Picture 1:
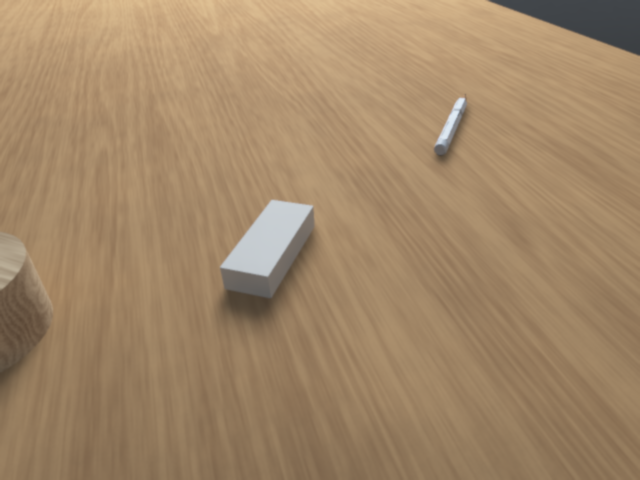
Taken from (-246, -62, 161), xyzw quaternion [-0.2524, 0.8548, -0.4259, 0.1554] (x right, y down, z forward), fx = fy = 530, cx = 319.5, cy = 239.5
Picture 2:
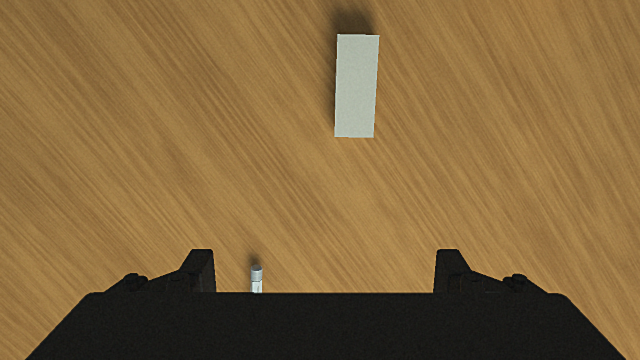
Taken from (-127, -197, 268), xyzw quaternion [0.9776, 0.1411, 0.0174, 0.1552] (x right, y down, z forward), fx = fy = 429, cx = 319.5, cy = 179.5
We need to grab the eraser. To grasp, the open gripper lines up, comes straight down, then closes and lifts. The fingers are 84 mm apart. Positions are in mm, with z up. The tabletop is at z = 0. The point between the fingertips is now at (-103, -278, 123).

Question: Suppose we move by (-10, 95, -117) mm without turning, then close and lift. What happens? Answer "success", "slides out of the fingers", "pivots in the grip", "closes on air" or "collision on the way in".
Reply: success
